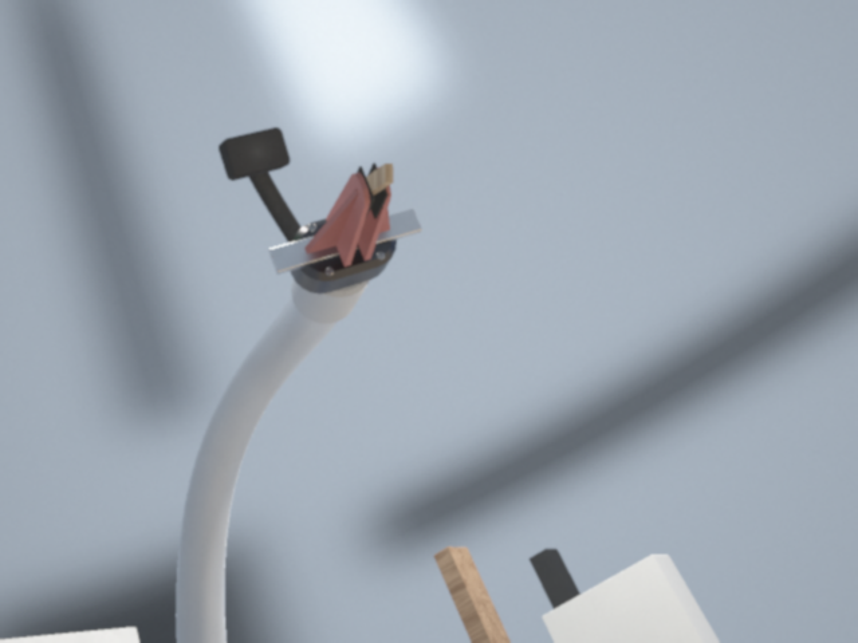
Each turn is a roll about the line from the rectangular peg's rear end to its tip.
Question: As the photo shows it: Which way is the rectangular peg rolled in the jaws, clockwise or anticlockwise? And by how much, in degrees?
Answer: 17.6 degrees clockwise
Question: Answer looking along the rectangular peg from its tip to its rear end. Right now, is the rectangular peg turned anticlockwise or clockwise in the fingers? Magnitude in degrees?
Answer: 17.6 degrees clockwise
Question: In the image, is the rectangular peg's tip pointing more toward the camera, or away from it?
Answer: Toward
